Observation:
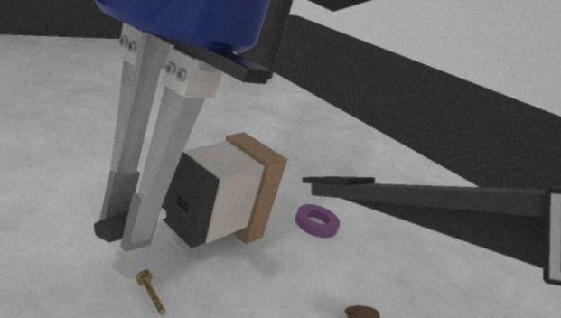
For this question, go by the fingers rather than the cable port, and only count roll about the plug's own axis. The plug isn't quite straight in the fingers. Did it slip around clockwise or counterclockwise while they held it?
It slipped around counterclockwise, 19.3 degrees.
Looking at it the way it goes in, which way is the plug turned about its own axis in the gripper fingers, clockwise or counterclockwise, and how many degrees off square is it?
19.3° counterclockwise
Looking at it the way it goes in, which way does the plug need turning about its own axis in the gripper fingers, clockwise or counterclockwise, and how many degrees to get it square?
19.3° clockwise
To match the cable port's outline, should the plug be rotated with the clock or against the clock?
with
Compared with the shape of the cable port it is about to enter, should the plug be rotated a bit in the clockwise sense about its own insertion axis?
Yes
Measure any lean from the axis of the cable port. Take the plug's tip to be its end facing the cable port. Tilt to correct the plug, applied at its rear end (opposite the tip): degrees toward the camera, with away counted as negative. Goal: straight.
-4.9°
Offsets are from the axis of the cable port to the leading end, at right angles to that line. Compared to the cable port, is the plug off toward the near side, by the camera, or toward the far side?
Toward the far side, 4.4 mm.
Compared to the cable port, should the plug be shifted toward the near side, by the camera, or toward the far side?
Toward the near side, 4.4 mm.
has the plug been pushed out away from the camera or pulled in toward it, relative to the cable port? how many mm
pushed out away from the camera, 4.4 mm
